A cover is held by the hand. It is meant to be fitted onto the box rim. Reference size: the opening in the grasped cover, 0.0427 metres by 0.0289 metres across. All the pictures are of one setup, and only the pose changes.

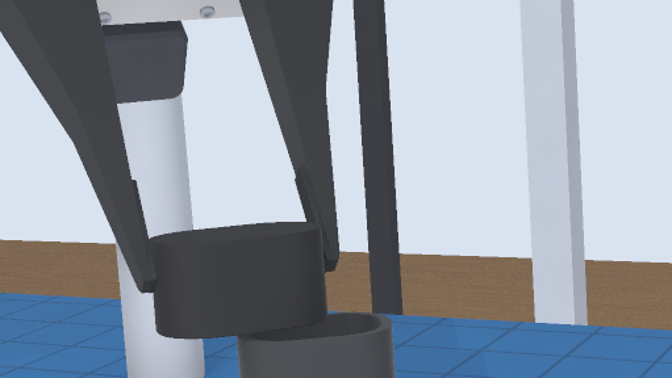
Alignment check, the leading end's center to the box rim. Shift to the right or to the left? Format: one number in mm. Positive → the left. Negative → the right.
-19.3

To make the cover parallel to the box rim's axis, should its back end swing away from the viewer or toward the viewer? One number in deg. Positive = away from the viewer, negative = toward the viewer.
-3

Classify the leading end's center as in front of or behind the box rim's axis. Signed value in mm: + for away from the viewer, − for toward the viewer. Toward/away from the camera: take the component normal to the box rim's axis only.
5.1

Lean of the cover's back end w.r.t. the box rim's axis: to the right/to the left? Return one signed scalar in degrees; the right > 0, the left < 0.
0
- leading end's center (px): (242, 323)

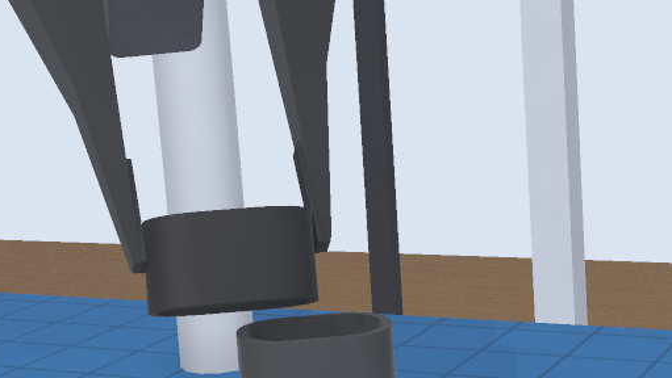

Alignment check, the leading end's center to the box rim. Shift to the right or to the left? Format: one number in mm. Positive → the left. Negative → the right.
-21.3

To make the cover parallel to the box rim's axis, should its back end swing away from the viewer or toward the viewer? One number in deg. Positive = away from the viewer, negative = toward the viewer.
-17

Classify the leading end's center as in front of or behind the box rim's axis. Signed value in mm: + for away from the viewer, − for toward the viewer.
8.6

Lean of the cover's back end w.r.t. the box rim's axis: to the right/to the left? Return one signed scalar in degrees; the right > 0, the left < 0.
-1
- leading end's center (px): (233, 307)

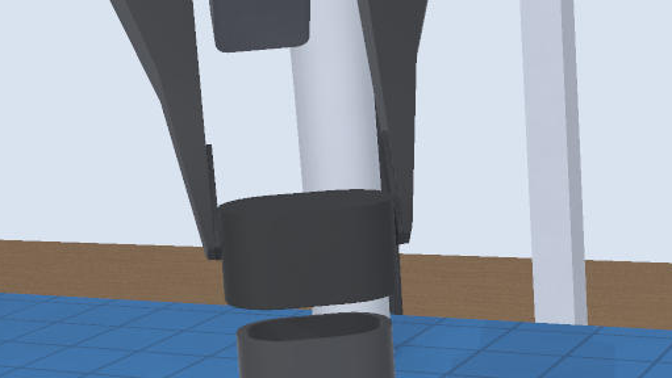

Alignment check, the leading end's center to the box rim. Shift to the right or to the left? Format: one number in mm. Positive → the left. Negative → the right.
0.0

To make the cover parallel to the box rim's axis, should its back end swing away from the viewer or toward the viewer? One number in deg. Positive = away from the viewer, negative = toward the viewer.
0

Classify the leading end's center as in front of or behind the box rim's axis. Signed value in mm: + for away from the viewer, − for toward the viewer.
0.0

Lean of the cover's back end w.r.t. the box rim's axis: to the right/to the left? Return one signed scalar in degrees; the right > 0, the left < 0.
0
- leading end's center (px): (311, 293)
